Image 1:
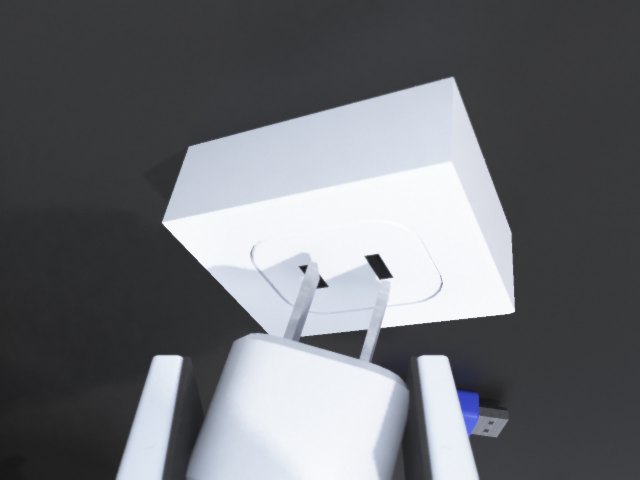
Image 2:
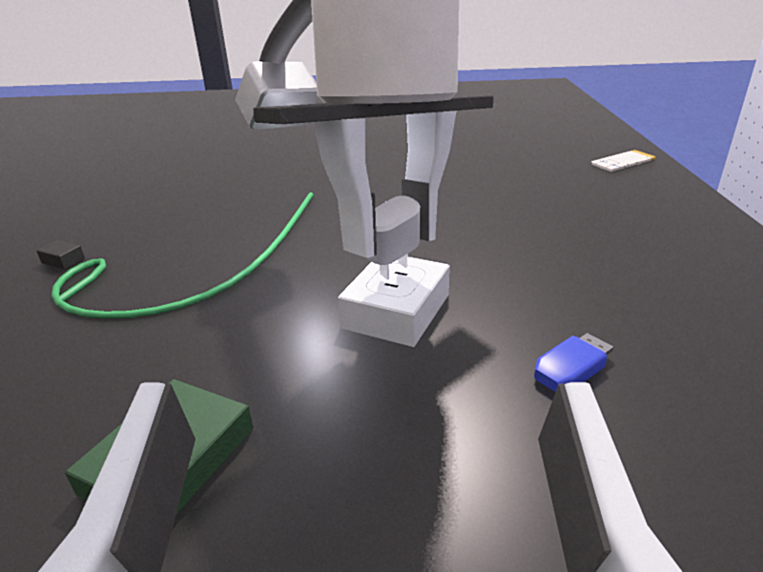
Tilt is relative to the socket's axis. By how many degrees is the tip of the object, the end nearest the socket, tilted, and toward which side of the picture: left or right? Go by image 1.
9° to the right
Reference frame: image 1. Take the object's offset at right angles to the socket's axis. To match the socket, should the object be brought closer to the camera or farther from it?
Farther
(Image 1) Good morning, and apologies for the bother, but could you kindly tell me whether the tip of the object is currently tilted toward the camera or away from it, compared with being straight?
Toward
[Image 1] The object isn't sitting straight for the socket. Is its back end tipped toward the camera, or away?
Away
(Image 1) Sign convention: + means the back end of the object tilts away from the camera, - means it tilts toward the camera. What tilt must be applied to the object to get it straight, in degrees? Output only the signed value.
-11
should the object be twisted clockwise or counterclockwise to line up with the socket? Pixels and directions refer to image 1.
counterclockwise
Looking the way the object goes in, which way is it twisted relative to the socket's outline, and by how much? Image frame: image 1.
Clockwise, 25°
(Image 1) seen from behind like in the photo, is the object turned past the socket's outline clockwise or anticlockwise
clockwise
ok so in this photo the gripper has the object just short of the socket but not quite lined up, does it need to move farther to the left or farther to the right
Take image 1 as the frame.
farther to the left
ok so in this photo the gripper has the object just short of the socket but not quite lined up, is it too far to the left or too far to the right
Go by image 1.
too far to the right
